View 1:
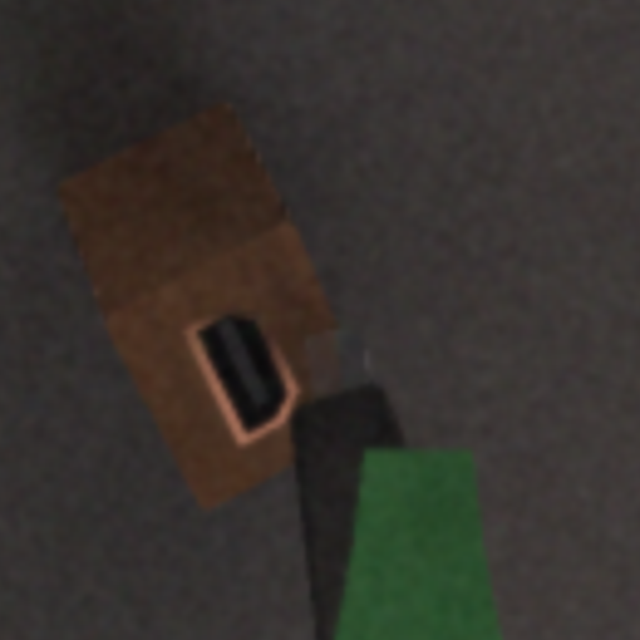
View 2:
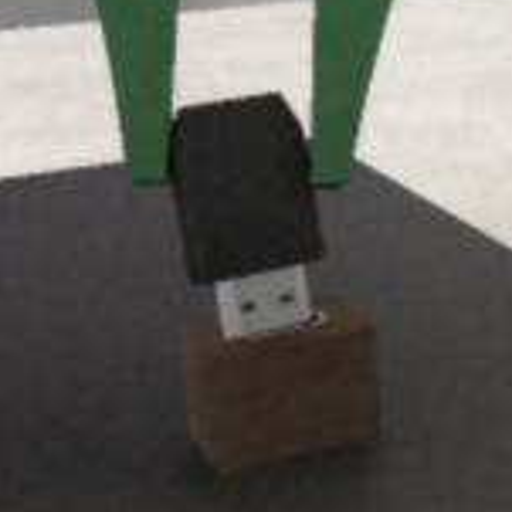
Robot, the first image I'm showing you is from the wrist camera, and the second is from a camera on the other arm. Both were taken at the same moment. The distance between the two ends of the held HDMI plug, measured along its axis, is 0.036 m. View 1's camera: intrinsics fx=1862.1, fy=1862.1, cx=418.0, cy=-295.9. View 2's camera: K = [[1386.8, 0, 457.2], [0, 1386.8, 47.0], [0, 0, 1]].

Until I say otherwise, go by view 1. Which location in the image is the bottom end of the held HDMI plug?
[350, 376]
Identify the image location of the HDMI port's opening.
[246, 370]
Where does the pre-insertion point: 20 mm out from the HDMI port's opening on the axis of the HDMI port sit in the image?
[324, 544]
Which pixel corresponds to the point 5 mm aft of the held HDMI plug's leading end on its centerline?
[357, 423]
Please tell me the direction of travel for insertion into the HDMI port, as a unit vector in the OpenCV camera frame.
[-0.39, -0.40, 0.83]
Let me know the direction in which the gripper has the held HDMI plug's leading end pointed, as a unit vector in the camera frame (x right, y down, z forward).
[-0.16, -0.51, 0.84]
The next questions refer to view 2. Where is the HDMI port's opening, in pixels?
[277, 325]
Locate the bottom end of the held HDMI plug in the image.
[268, 329]
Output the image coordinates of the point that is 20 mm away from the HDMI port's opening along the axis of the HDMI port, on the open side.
[268, 205]
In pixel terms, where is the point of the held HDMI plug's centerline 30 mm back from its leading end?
[235, 137]
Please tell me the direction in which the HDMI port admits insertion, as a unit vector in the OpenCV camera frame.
[0.05, 0.99, 0.16]
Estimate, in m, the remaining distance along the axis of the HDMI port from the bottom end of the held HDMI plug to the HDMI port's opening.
0.0027 m
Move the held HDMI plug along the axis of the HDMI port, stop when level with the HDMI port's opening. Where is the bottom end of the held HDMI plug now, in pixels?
[269, 346]
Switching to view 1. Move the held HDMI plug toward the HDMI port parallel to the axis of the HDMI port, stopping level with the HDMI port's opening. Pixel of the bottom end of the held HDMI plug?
[339, 355]
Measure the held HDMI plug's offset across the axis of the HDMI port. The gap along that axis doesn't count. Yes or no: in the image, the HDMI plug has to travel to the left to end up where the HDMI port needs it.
Yes
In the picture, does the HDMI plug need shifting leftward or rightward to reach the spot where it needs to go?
It needs shifting leftward.
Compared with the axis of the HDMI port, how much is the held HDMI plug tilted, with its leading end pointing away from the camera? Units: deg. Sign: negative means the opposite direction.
-1.5
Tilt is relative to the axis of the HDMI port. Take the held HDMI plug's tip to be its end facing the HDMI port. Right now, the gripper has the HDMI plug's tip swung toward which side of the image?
Right
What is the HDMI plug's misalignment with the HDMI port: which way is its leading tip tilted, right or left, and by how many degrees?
Right, 14.3 degrees
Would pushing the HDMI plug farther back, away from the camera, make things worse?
Yes
